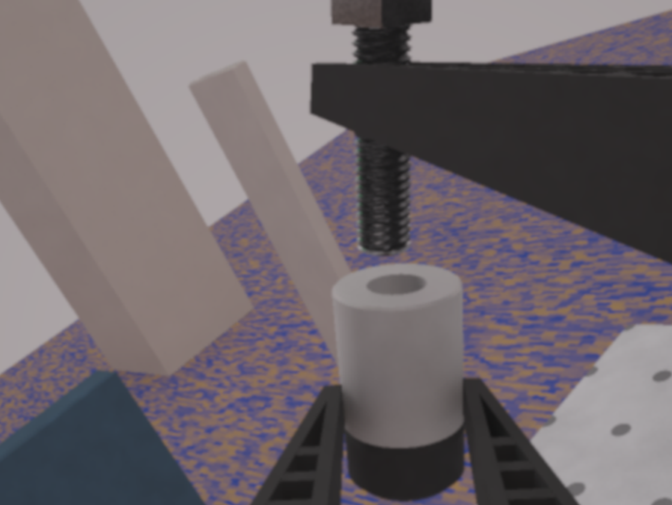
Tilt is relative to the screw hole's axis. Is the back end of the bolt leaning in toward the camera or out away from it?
toward

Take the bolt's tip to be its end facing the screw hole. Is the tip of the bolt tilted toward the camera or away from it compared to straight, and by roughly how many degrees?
Away from the camera, 3.2°

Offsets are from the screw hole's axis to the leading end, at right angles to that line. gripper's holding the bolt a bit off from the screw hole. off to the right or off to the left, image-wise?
to the left

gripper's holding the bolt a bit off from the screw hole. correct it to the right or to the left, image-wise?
to the right

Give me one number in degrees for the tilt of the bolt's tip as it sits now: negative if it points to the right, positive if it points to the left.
+2.7°
